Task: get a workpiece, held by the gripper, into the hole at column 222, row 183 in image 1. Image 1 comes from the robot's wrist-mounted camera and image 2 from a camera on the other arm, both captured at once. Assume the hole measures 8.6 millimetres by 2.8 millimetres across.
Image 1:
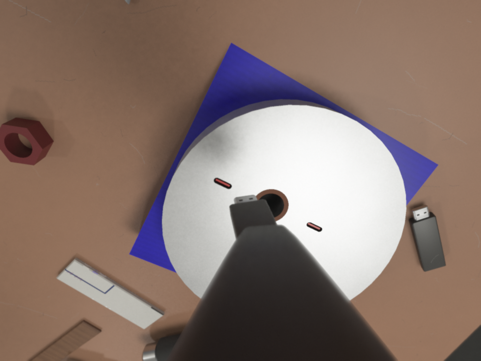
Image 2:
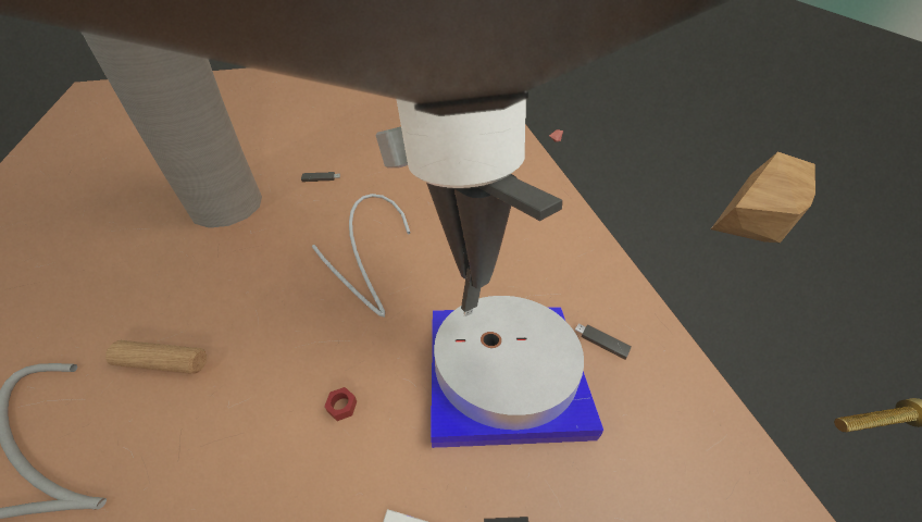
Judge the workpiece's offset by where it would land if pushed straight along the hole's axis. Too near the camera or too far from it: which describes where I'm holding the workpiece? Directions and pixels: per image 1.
Too near the camera.
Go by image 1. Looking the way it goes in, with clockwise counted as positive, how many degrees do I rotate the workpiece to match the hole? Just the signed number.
+34.0
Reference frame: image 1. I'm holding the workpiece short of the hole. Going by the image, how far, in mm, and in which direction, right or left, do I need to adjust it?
8 mm, left
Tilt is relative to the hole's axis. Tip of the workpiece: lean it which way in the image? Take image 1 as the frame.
Right
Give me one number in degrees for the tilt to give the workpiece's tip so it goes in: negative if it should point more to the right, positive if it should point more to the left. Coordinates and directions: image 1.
-5.5°
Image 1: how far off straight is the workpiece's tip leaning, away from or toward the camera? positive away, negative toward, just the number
-2.4°
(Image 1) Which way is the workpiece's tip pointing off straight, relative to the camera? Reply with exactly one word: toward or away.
toward
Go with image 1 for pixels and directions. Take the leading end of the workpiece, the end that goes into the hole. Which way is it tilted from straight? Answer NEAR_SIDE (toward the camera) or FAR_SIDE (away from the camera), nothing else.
NEAR_SIDE
